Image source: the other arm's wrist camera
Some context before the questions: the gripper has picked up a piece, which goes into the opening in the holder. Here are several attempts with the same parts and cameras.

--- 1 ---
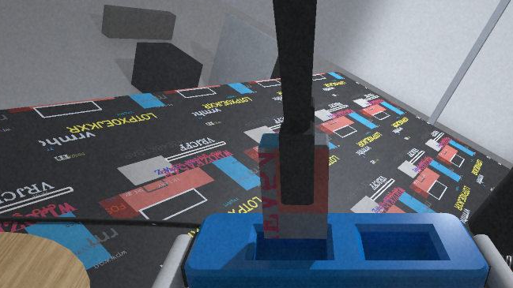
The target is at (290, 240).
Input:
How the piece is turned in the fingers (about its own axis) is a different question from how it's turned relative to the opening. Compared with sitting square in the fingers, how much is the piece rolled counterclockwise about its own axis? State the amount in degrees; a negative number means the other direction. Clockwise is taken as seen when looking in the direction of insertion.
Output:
0

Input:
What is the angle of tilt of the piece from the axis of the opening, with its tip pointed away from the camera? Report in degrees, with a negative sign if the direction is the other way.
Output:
-2

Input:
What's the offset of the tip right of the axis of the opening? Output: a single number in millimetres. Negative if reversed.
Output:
2.0

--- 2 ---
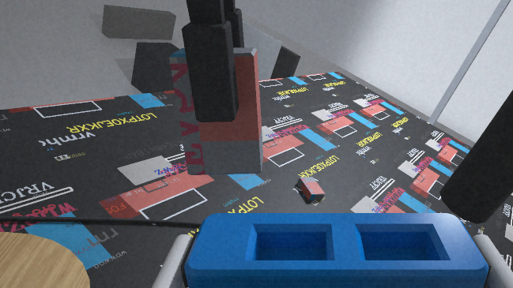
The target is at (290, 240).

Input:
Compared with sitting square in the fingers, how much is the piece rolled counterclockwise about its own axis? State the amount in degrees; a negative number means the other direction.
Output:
0

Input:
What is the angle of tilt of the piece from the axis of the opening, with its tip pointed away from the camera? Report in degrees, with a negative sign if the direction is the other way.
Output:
-2

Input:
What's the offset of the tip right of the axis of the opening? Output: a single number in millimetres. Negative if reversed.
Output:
-18.0

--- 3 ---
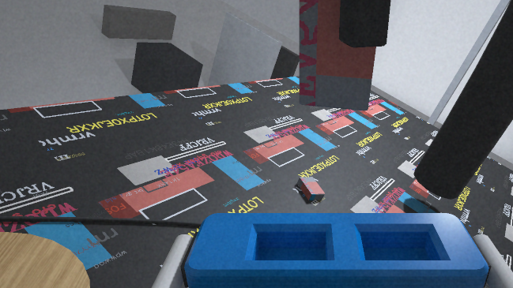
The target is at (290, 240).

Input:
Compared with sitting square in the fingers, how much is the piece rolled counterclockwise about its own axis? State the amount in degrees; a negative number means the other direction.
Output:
-23

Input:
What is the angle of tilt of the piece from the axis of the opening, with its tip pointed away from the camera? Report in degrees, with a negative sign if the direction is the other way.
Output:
10

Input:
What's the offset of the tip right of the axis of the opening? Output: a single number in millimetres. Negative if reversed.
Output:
14.0

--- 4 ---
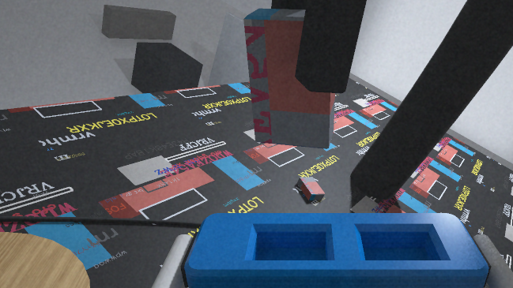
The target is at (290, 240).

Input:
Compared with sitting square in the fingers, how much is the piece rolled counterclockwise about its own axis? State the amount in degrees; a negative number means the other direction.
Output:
-31

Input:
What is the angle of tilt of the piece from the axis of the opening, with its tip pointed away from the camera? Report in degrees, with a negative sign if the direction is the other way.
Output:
4

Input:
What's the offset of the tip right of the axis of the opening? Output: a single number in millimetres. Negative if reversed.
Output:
2.2

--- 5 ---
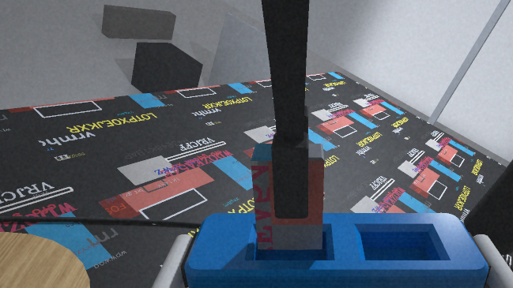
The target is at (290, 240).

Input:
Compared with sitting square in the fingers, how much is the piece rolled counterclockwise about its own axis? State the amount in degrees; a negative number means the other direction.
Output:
0

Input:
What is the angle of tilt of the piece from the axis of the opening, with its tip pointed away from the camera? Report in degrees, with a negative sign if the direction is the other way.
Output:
0

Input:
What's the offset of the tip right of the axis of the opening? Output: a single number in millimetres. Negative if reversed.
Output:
0.0

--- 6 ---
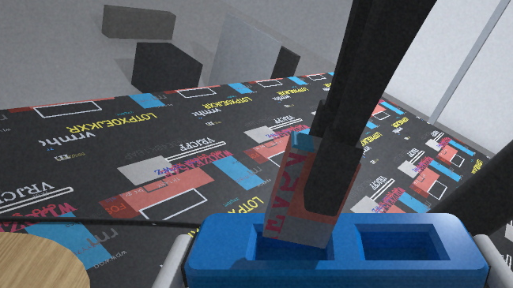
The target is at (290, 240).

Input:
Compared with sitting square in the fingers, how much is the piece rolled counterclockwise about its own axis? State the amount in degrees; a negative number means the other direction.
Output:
0

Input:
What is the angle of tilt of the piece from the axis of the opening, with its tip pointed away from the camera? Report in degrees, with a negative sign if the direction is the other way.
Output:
1

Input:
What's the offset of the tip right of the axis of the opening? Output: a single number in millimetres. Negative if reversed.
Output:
0.9

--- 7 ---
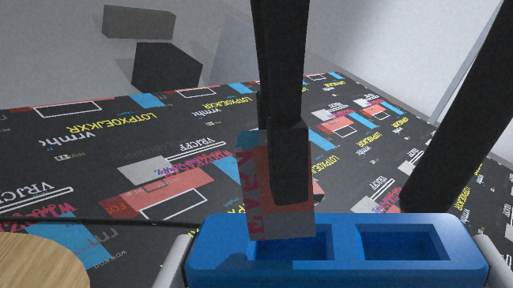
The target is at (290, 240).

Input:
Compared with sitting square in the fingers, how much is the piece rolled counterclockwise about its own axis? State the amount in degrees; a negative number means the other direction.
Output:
-11

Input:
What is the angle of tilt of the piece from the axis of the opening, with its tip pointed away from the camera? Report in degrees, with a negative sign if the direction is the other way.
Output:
-1

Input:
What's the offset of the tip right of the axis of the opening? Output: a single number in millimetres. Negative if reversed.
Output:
-2.3
